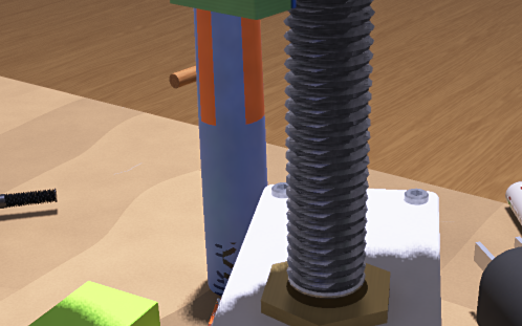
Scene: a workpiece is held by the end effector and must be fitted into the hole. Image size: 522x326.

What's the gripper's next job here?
It's lined up and straight, so slide it straight in.
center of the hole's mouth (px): [326, 285]
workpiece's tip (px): [325, 279]
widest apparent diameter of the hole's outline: 81 px
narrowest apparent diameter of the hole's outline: 43 px
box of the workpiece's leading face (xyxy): [290, 261, 361, 298]
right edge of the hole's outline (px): [367, 286]
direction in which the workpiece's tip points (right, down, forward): [0.05, 0.89, 0.45]
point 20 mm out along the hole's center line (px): [327, 198]
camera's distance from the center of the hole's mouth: 17.5 cm
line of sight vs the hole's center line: 58 degrees
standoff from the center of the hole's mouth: 2 mm
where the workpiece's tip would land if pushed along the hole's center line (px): [325, 285]
